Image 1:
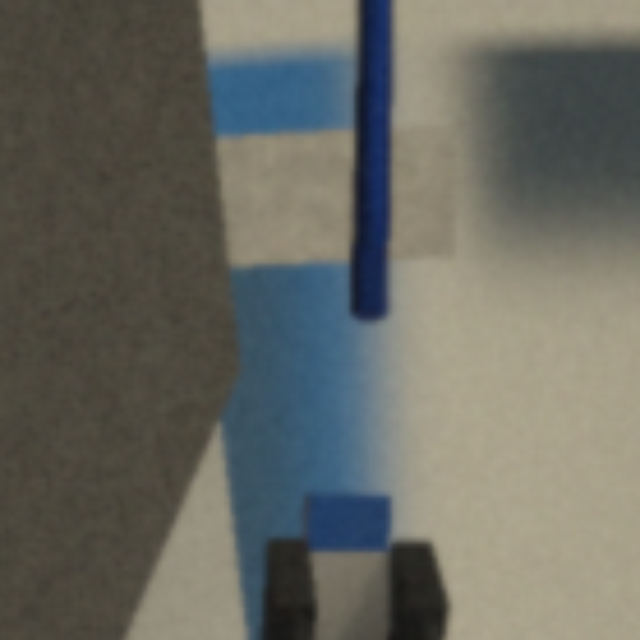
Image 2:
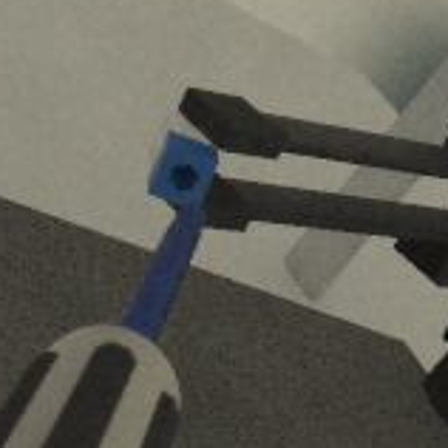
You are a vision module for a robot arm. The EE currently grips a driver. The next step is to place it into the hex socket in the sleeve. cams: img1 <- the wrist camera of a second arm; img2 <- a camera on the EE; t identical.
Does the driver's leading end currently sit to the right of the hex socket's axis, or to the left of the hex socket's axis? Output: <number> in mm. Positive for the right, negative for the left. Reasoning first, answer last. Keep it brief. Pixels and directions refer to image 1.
Tip at (368, 317), hex socket at (345, 494)
Gap along the axis ≈ 26.1 mm
Pushed straight in, it lands at (366, 494)
Its miss has a component of 20.2 px to the right
Scale that way ≈ 6.79 px/mm
Offset = 20.2 / 6.79 = 3.0 mm
=> 3.0
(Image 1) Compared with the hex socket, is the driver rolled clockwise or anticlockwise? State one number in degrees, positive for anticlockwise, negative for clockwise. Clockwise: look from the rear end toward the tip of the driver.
-3
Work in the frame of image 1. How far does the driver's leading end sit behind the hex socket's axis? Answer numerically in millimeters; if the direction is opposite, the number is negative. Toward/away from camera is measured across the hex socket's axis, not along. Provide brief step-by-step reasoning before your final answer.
Image 1: tip at (368, 317), hex socket at (345, 494)
Image 2: tip at (191, 216), hex socket at (183, 178)
Let g be the gap along the axis, d the offset away from image 1's camera, and s the offset to the right in image 1
s ≈ 3.0 mm
In image 1 it looks 26.1 mm out along the axis: 1.0 g + 0.01 d = 26.1
In image 2 it looks 1.2 mm across the axis (right is positive): -0.85 d + 0.53 s = 1.2
Solving: g = 26.1 mm, d = 0.5 mm
=> 0.5
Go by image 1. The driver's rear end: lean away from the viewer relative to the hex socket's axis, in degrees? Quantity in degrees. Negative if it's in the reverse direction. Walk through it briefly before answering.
If it were straight, the driver would be seen about 98° from end-on
It's seen about 109° from end-on
Its rear end leans 109 - 98 = 11° away from the viewer, so its tip points toward the viewer
=> 11
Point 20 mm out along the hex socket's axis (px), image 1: (347, 357)
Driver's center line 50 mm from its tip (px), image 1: (375, 28)
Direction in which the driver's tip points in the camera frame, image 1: [-0.05, 0.98, -0.20]
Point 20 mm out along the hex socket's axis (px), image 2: (185, 217)
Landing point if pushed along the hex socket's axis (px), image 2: (188, 164)
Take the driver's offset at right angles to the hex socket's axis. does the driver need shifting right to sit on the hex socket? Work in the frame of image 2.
no
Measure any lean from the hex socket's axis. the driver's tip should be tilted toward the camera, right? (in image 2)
yes
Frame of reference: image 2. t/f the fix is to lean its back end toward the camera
false
